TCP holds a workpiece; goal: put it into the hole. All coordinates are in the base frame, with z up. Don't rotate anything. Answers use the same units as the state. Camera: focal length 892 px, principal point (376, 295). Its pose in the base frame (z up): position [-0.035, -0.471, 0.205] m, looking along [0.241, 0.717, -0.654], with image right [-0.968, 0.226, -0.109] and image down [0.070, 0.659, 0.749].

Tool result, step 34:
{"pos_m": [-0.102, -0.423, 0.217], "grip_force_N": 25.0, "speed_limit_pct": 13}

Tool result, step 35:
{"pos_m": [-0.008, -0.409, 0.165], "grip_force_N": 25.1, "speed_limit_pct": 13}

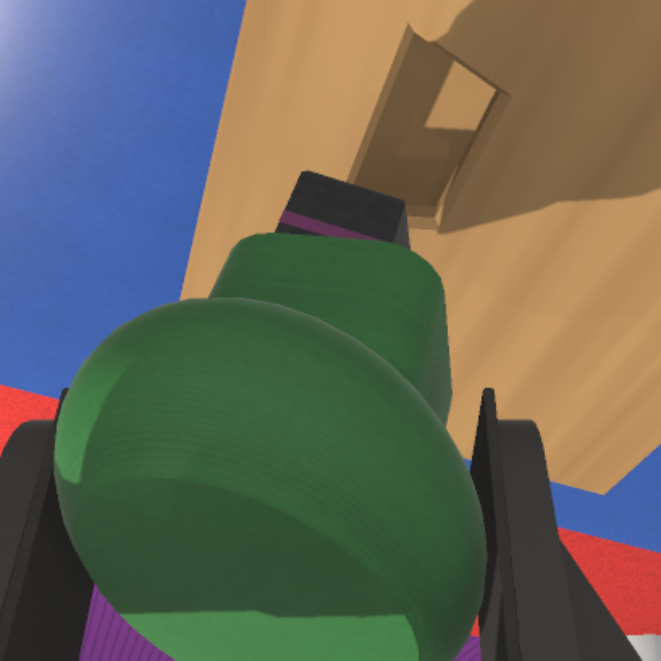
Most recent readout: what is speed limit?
13%
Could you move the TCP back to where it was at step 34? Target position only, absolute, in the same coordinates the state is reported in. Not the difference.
[-0.102, -0.423, 0.217]
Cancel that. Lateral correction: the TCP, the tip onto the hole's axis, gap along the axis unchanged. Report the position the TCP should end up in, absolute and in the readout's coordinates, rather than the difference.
[-0.014, -0.414, 0.165]
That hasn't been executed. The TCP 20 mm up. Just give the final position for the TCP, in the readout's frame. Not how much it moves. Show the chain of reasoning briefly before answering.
Now at [-0.008, -0.409, 0.165]
Move by [0.000, 0.000, 0.020]
x: -0.008 + 0.000 = -0.008
y: -0.409 + 0.000 = -0.409
z: 0.165 + 0.020 = 0.185
Final answer: [-0.008, -0.409, 0.185]
